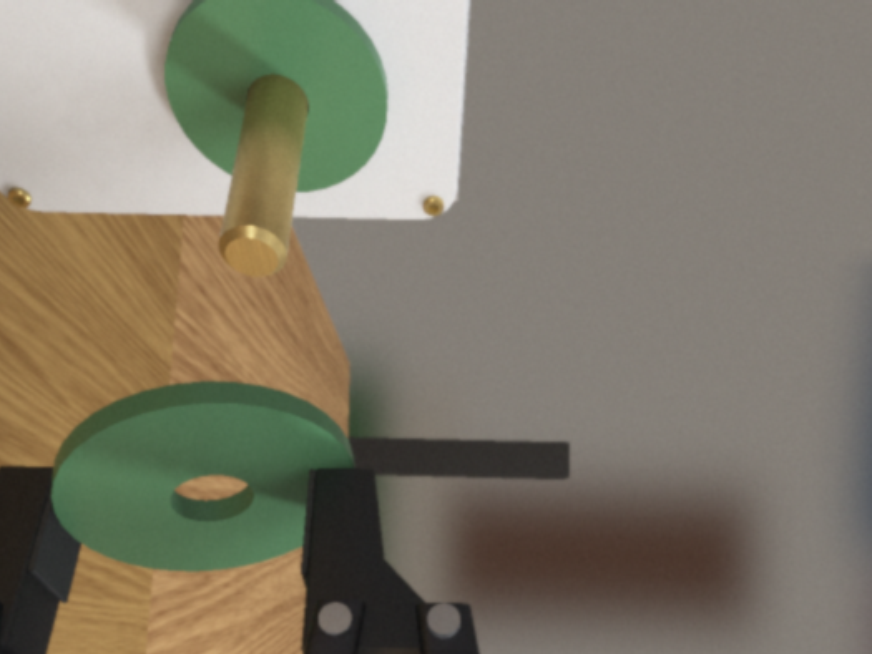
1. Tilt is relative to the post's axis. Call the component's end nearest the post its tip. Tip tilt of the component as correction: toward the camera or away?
As correction, the tip should be tilted 8.4° toward the camera.

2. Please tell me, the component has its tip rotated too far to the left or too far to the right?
Too far to the left.

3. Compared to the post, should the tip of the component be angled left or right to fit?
Right.

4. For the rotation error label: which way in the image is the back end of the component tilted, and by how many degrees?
Right, 11.6°

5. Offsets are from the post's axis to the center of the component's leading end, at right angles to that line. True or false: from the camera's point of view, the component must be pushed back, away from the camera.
False

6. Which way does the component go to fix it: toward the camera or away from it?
Toward the camera, 4.4 mm.

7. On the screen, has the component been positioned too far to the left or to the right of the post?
It has been positioned too far to the left.

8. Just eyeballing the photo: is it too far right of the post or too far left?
It's too far left.
